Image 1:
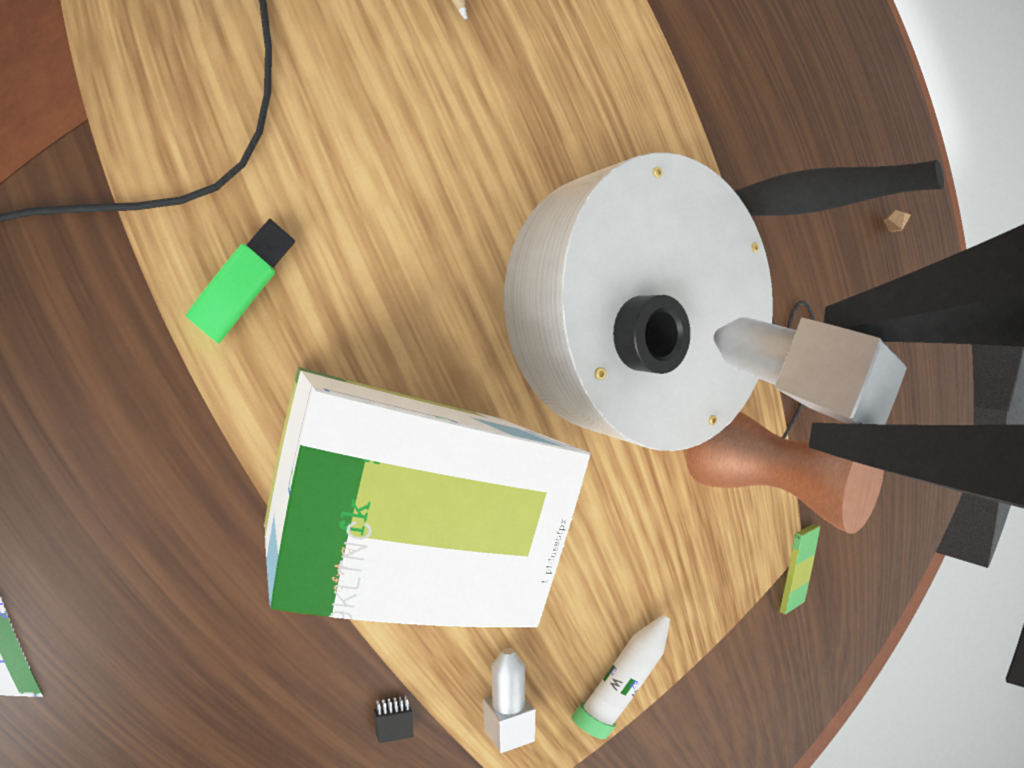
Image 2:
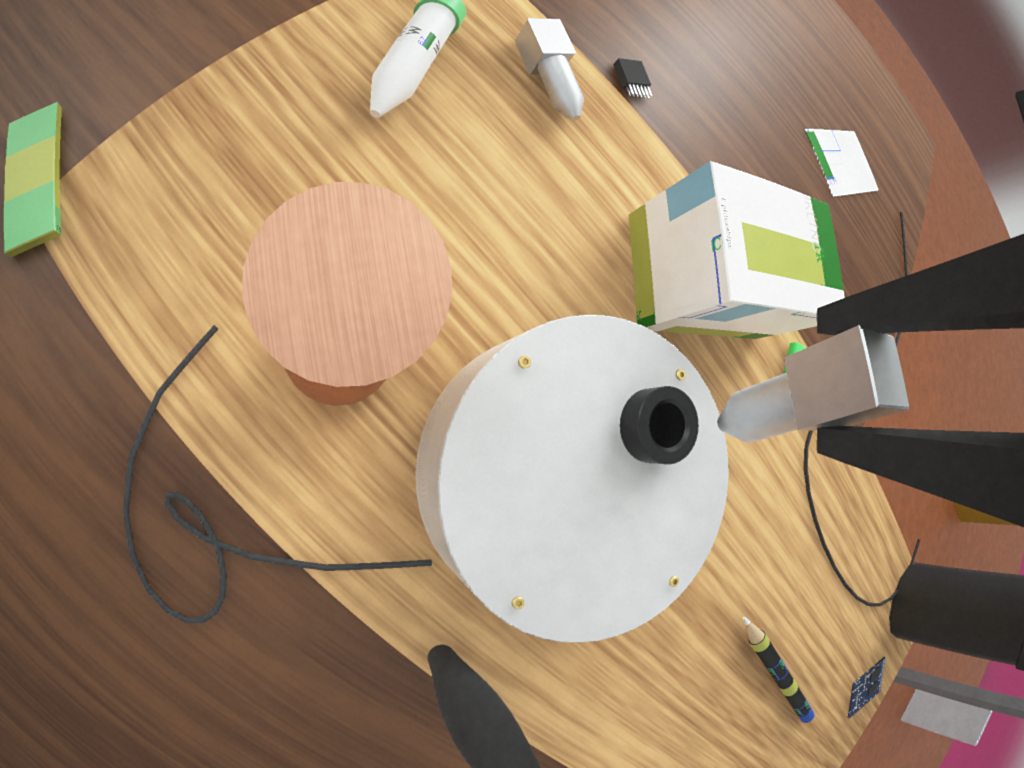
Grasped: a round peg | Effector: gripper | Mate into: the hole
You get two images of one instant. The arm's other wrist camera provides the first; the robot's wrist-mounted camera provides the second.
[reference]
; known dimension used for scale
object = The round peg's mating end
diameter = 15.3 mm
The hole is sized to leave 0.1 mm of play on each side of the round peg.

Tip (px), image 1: (719, 336)
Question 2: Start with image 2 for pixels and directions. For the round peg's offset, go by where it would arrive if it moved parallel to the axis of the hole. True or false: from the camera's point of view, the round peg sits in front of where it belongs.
False
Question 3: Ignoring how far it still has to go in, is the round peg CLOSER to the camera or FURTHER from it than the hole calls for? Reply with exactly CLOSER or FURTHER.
FURTHER
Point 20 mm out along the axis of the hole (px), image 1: (708, 336)
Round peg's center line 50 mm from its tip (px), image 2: (863, 376)
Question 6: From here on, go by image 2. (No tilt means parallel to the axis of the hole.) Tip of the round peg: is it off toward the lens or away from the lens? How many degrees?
Toward the lens, 3°
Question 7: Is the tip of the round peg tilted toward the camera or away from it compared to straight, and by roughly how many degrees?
Toward the camera, 3°
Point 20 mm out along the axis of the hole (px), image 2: (709, 424)
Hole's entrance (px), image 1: (664, 334)
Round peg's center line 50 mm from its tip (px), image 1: (858, 382)
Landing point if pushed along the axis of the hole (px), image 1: (662, 333)
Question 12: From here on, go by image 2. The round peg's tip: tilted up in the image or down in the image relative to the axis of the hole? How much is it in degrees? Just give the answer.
Down, 11 degrees
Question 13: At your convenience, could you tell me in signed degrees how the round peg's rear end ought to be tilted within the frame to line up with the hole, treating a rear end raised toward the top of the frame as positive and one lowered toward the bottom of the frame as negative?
-11°
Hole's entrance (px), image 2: (670, 425)
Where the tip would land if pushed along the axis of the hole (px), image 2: (672, 425)
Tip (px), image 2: (723, 423)
